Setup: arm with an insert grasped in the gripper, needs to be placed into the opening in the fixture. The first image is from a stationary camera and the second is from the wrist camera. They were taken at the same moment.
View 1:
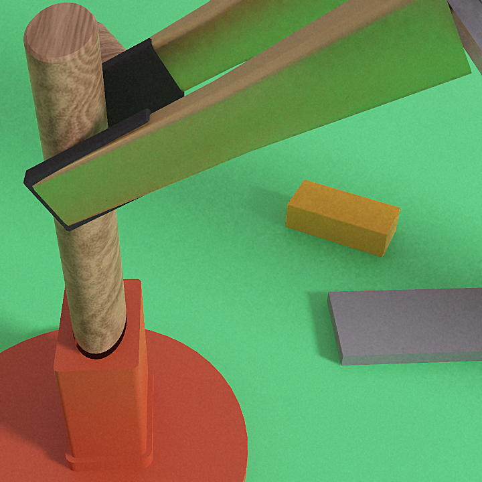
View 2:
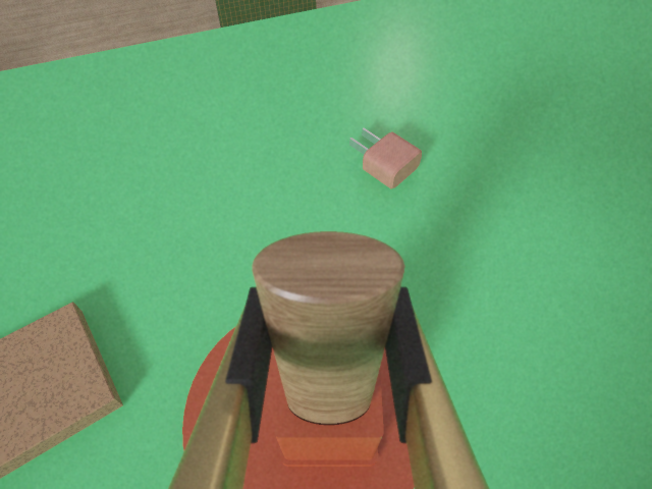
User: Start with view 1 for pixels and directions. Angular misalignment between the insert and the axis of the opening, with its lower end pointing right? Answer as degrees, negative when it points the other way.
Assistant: 0
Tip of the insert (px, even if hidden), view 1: (99, 318)
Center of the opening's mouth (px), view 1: (99, 322)
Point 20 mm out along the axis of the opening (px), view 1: (94, 278)
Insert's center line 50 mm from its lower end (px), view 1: (83, 199)
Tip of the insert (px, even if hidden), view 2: (329, 400)
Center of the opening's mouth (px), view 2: (329, 401)
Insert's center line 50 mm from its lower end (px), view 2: (328, 353)
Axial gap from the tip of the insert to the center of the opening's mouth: 1.8 mm
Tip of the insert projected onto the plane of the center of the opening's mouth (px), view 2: (329, 401)
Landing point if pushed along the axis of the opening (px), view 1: (100, 322)
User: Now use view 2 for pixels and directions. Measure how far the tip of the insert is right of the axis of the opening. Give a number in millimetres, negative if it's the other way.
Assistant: 0.0
